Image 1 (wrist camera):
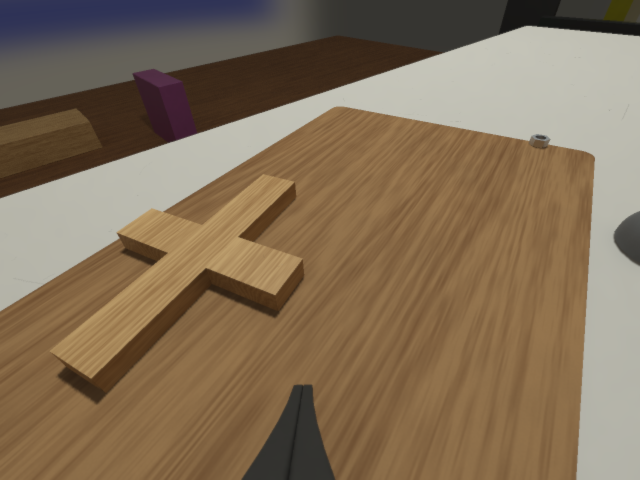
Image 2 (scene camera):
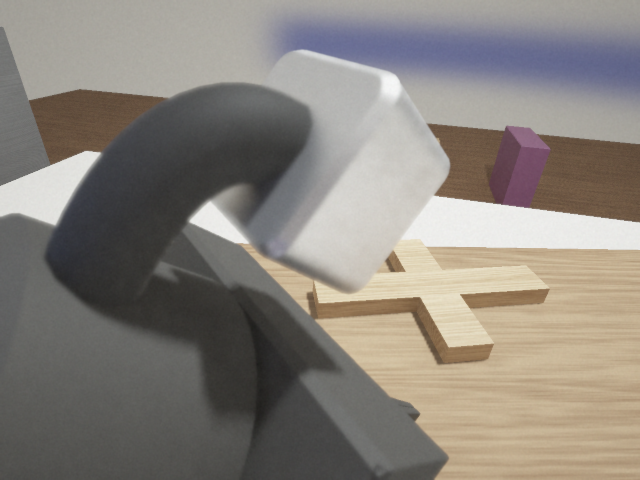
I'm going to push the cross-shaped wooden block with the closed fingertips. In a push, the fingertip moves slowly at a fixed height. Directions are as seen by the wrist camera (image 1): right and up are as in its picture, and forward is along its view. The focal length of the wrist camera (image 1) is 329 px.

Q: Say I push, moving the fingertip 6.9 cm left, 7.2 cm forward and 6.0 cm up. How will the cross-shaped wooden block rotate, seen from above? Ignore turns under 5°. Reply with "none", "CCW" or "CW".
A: none

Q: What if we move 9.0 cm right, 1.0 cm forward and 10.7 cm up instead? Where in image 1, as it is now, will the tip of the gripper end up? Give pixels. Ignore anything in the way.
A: (520, 123)

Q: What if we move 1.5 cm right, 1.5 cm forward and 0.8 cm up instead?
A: (340, 355)

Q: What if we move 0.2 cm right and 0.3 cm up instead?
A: (309, 382)

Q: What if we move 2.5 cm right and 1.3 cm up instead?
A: (367, 355)

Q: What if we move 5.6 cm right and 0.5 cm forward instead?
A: (442, 385)
